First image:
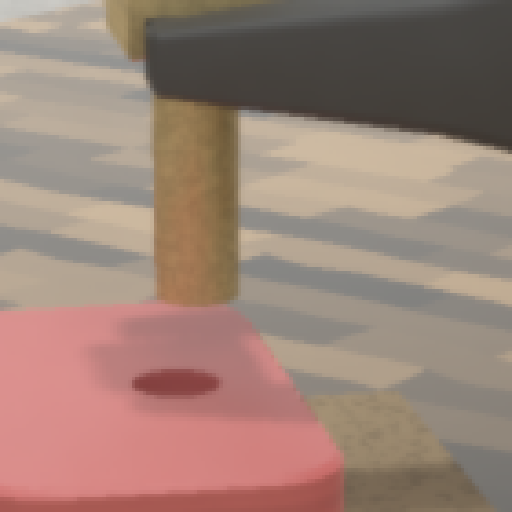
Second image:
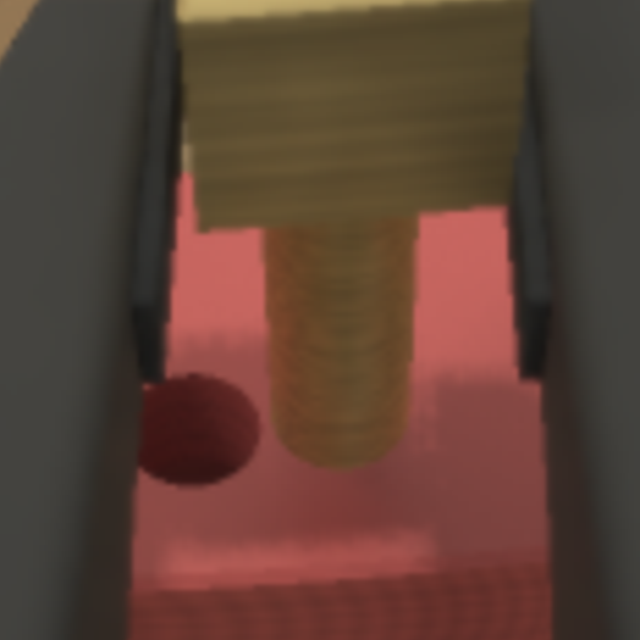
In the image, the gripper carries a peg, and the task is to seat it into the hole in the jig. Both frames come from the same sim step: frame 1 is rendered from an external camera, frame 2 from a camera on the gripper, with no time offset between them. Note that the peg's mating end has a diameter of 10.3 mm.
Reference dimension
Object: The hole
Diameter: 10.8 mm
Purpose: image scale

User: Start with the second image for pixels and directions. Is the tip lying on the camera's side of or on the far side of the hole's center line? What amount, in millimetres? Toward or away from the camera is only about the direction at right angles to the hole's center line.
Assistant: 4 mm to the camera's side

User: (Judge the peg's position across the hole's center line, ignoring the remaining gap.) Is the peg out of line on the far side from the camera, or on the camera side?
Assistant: On the camera side, 4 mm.

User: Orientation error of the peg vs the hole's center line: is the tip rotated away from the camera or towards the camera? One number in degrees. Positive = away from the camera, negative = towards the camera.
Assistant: 0
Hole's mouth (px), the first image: (176, 383)
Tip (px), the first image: (197, 294)
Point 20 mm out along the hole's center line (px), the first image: (174, 222)
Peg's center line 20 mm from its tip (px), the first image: (195, 136)
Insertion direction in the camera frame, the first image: [0.06, 0.95, 0.29]
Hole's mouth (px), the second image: (192, 429)
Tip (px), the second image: (340, 412)
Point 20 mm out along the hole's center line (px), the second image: (183, 269)
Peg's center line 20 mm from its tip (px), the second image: (340, 237)
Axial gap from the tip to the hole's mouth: 8 mm
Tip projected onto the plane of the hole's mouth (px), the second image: (337, 468)
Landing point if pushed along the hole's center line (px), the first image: (197, 353)

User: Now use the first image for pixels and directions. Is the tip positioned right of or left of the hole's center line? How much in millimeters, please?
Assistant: 3 mm right

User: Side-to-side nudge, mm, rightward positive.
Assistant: -3 mm
